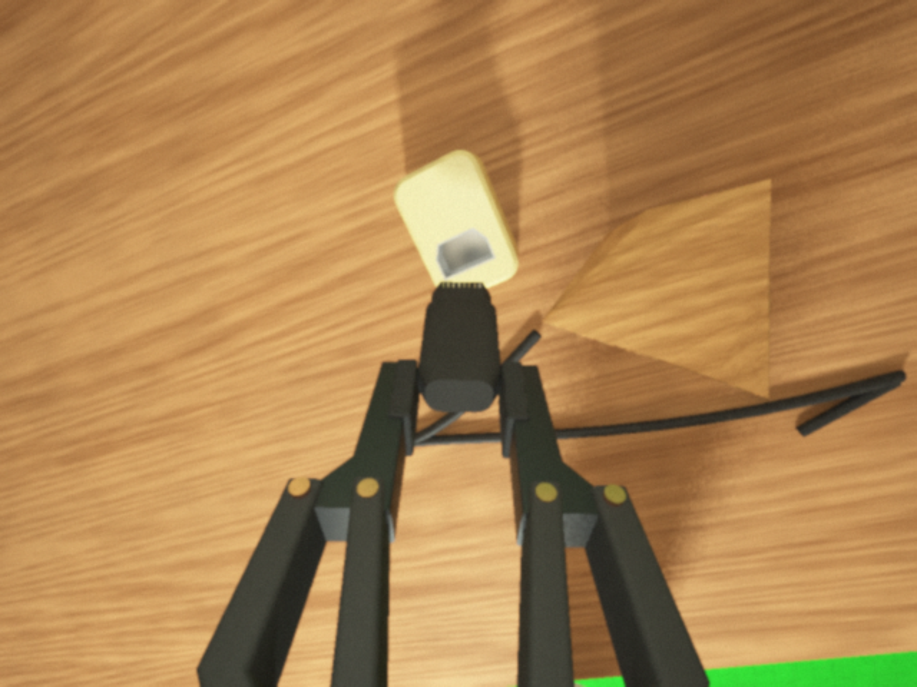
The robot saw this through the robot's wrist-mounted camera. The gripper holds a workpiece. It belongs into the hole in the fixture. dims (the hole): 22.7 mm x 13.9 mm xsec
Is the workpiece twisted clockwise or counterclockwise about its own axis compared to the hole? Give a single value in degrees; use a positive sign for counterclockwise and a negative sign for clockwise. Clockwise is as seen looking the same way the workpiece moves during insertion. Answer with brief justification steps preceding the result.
Across its tip, its midline runs from (432, 296) to (490, 297)
Matched to the hole, that would run from (435, 307) to (488, 285)
So it's rolled about 27° clockwise
Final answer: -27
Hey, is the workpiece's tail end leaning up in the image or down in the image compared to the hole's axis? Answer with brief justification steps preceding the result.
Tip at (461, 296)
50 mm back along its center line: (459, 390)
If it were straight, that would be at (438, 345)
The difference has a component of 47.4 px down in the image
At about 3.15 px/mm, that's 47.4 / 3.15 = 15.0 mm
Its tail end leans asin(15.0 / 50) = 17° that way, so its tip points up in the image
Final answer: down
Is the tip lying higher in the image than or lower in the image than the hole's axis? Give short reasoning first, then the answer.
Tip at (461, 296), hole at (462, 253)
Gap along the axis ≈ 25.0 mm
Pushed straight in, it lands at (468, 281)
Its miss has a component of 27.9 px down in the image
Scale that way ≈ 2.31 px/mm
Offset = 27.9 / 2.31 = 12.1 mm
Final answer: lower
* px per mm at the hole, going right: 2.3
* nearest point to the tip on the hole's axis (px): (454, 265)
